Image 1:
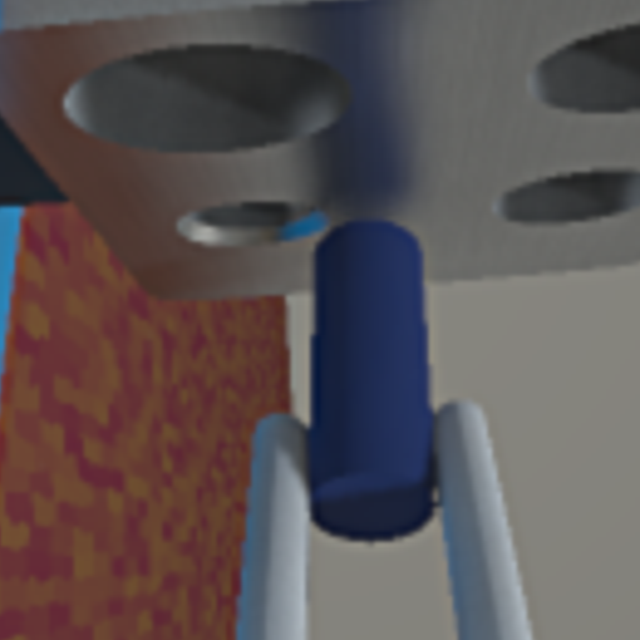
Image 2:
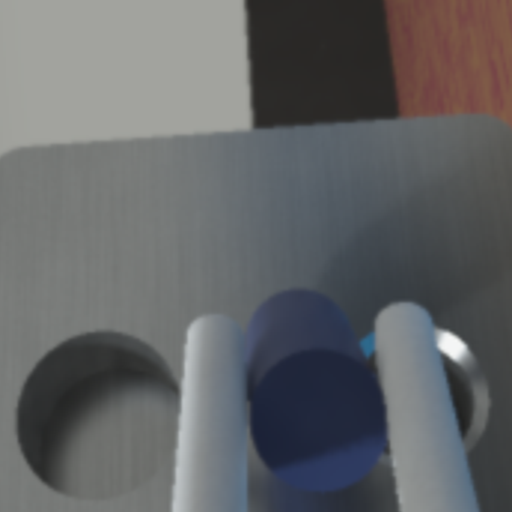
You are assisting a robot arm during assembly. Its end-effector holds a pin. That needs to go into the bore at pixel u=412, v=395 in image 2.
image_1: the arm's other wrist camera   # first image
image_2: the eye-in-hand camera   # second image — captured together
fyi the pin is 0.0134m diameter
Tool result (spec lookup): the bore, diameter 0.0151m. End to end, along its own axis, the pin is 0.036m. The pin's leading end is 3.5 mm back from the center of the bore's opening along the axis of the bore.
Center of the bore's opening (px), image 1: [252, 224]
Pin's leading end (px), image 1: [367, 258]
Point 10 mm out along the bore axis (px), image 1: [256, 307]
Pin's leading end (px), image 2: [299, 343]
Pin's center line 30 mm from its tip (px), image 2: [314, 403]
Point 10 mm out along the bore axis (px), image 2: [416, 369]
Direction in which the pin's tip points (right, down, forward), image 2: [0.04, 0.04, 1.00]
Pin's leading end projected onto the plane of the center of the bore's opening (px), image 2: [300, 352]
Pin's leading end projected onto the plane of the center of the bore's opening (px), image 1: [365, 230]
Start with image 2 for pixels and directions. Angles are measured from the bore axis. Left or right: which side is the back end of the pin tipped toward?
Right
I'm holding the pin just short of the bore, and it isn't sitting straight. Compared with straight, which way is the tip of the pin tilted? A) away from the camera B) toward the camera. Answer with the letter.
A
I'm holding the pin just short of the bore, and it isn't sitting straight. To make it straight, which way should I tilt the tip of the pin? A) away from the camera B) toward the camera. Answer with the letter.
B
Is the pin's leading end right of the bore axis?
No
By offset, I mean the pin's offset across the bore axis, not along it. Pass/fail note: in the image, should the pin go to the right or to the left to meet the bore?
To the right
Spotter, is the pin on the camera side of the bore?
No
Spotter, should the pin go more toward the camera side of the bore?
Yes
